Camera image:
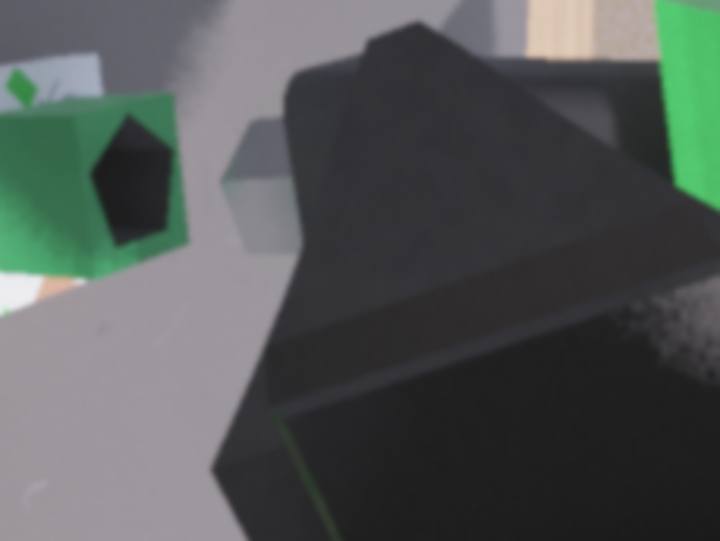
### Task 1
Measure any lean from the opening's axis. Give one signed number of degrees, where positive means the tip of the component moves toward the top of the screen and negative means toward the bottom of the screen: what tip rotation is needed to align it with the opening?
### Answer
3.1
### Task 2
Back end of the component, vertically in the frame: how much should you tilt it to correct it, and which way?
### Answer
3.1°, down
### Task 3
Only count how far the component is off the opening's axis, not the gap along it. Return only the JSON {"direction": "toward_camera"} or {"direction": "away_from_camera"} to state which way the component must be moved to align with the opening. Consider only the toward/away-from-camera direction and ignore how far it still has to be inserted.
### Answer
{"direction": "toward_camera"}
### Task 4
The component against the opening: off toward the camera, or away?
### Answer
away
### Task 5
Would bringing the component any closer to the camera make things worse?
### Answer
No
